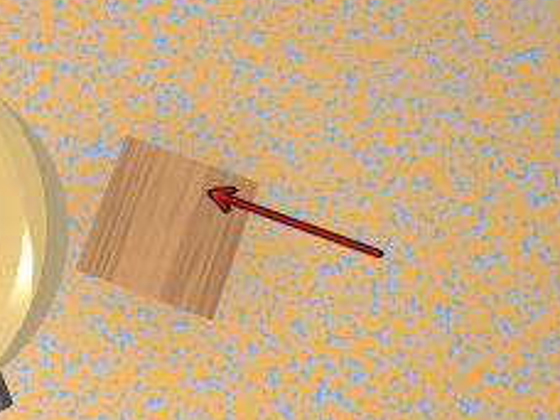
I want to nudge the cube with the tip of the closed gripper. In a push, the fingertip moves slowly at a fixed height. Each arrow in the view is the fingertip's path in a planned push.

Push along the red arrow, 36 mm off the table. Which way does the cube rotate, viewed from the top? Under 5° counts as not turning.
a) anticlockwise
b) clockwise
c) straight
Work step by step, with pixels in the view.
The push goes from [379, 253] to [211, 192].
In the view, it goes mostly left.
The center of mass is at [169, 228].
The push's line passes above the center of mass.
Pushing left, above the center of mass, turns it counterclockwise.
Answer: a
